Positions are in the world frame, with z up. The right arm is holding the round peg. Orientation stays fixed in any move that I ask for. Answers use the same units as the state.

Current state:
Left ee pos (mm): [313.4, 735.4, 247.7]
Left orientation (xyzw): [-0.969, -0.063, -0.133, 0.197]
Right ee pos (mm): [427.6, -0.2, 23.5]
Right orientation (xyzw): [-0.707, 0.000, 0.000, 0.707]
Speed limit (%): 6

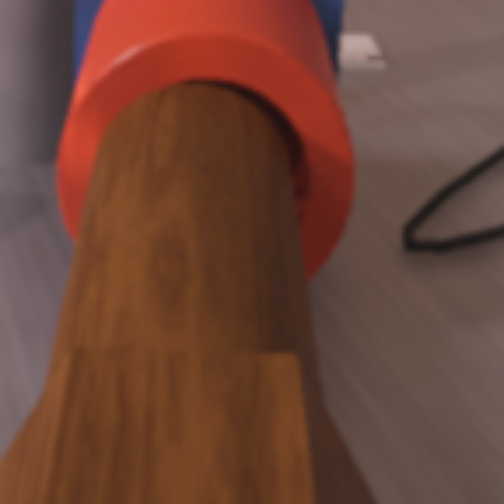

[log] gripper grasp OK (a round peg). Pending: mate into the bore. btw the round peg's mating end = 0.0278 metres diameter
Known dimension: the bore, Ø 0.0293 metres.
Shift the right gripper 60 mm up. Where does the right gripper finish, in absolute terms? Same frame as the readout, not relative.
[427.6, -0.2, 83.5]
